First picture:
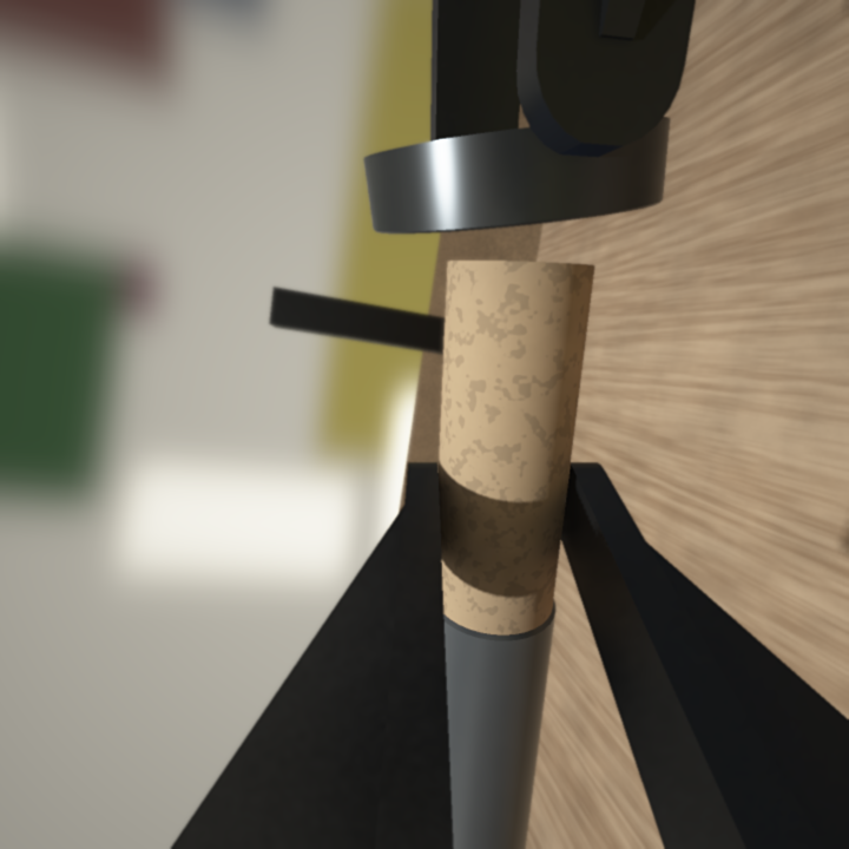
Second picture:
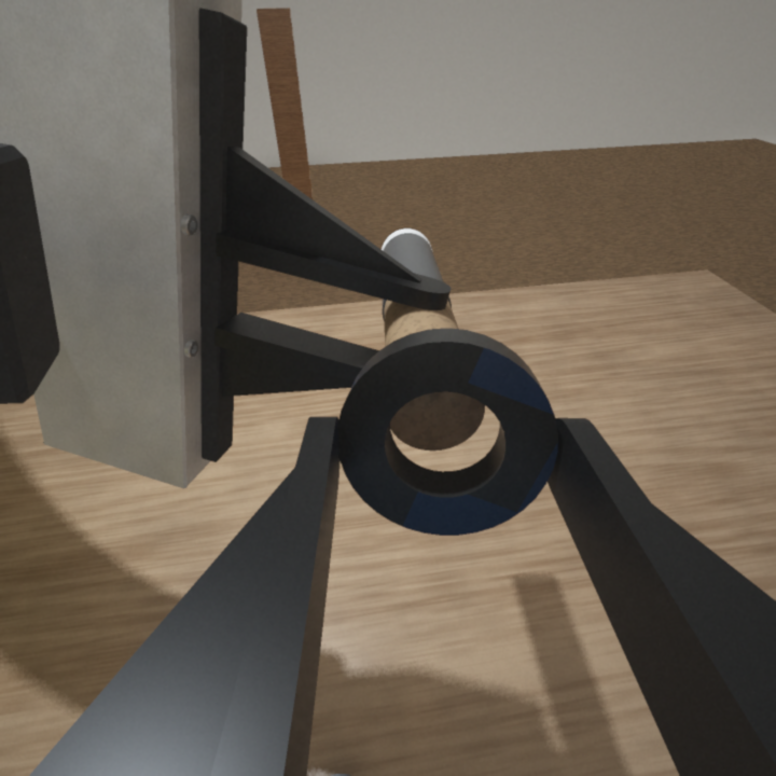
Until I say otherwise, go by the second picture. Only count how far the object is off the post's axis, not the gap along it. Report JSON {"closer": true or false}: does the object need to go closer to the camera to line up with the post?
{"closer": false}
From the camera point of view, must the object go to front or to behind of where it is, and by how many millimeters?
To behind, 1.3 mm
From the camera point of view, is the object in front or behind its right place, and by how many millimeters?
In front, 1.3 mm
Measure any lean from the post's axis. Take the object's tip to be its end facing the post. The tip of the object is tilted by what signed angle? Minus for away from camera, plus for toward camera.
-11°
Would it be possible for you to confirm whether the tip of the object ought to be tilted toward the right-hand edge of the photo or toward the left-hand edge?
It ought to be tilted toward the left-hand edge.
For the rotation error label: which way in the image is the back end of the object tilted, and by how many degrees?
Left, 5°
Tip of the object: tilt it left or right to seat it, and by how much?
Left by 5°
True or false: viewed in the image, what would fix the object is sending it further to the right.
False
